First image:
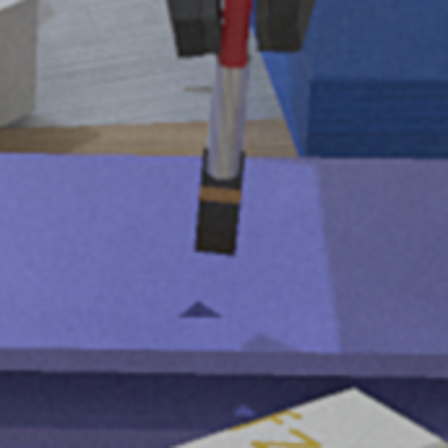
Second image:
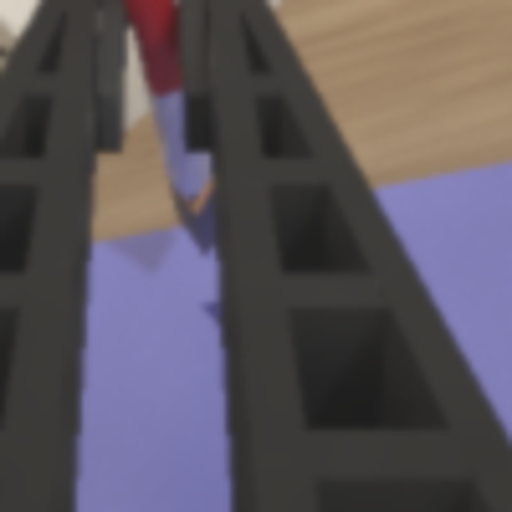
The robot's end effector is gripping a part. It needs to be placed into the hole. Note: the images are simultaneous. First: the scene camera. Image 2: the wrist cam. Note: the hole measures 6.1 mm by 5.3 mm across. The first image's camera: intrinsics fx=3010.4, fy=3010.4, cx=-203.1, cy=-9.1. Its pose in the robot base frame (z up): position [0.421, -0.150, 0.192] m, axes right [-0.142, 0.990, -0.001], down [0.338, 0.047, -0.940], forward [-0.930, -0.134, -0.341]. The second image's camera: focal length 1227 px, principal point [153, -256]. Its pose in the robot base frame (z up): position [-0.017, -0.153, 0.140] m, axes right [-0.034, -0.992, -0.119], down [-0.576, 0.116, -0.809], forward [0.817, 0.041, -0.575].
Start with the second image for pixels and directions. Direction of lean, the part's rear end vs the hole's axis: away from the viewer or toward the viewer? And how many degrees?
Away, 1°
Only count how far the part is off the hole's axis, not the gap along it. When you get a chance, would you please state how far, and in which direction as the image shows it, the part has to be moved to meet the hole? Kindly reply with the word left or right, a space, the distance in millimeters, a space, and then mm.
right 1 mm
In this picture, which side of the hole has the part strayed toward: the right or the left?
It has strayed toward the left.
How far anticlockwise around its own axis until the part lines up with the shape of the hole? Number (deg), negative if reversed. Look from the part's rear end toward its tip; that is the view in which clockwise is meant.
8
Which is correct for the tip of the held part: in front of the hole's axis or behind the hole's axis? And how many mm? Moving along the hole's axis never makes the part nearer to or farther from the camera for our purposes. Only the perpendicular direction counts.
Behind, 3 mm
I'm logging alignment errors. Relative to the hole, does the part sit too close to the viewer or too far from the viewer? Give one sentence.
It sits too far from the viewer.
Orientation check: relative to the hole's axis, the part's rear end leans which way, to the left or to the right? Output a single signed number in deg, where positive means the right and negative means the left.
-2
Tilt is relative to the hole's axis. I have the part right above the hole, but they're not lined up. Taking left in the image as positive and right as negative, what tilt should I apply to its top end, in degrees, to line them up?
-2°
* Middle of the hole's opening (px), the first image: [200, 311]
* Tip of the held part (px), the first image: [215, 249]
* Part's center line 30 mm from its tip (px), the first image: [235, 37]
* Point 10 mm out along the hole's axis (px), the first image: [203, 243]
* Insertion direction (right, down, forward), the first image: [0.00, 0.94, 0.34]
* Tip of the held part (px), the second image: [205, 232]
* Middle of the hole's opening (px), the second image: [230, 314]
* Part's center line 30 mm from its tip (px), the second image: [160, 36]
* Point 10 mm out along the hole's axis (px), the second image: [222, 261]
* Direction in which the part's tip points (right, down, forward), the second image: [0.16, 0.81, 0.57]
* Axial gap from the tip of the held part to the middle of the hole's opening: 11 mm
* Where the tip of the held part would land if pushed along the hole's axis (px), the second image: [214, 289]
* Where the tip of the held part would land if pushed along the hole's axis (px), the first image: [211, 322]
